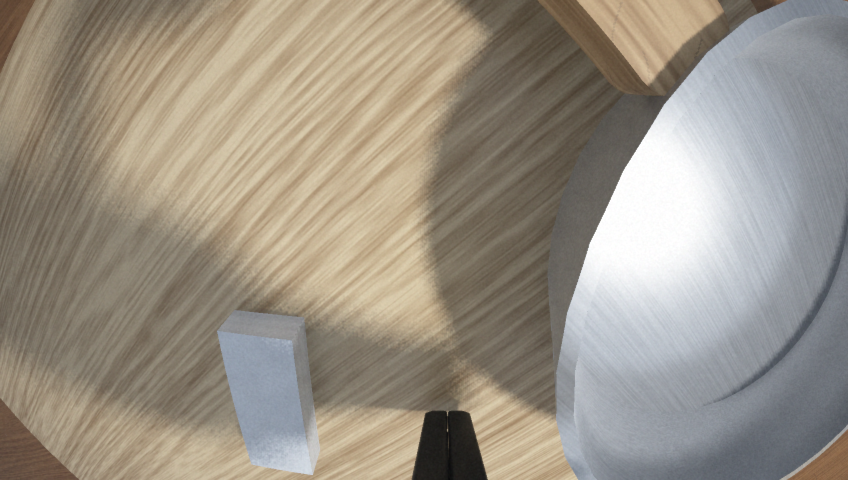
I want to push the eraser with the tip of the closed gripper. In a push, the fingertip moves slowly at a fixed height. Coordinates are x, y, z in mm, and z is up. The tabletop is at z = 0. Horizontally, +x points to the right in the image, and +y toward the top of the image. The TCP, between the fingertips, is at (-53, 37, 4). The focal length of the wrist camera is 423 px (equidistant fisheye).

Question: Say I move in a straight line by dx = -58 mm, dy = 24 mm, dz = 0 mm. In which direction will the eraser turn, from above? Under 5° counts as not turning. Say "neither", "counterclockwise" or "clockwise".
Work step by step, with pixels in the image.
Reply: The push goes from (447, 415) to (249, 341).
In the image, it goes mostly left.
The center of mass is at (273, 399).
The push's line passes above the center of mass.
Pushing left, above the center of mass, turns it counterclockwise.
Answer: counterclockwise

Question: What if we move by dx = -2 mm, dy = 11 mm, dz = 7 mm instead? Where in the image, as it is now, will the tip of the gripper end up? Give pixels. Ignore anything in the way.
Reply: (441, 404)

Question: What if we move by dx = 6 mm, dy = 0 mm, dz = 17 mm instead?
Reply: (471, 456)

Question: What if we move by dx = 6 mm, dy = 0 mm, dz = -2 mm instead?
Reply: (467, 411)

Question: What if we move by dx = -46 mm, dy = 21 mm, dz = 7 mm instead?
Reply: (280, 370)
